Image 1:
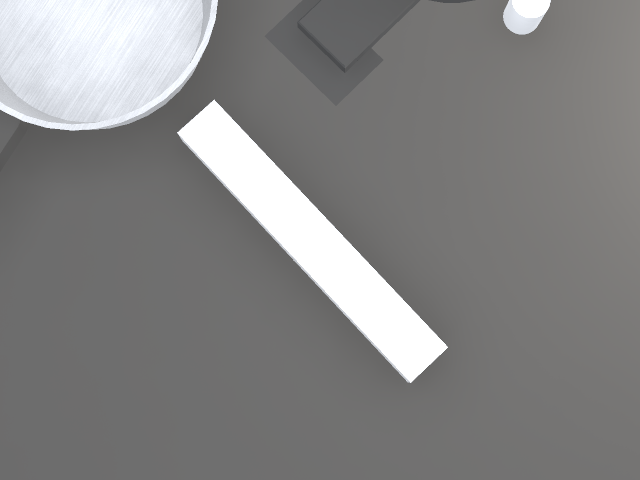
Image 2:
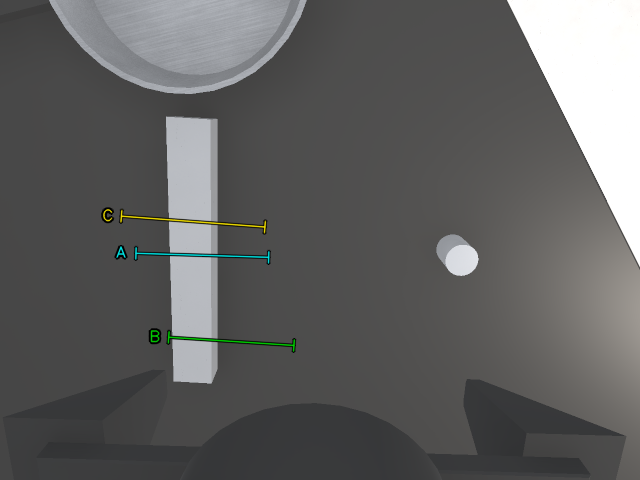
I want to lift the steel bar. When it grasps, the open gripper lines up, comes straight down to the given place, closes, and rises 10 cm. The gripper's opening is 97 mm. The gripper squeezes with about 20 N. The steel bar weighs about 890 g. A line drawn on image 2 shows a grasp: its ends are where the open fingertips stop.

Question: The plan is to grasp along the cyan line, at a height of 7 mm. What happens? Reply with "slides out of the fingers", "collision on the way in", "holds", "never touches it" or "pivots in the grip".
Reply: holds
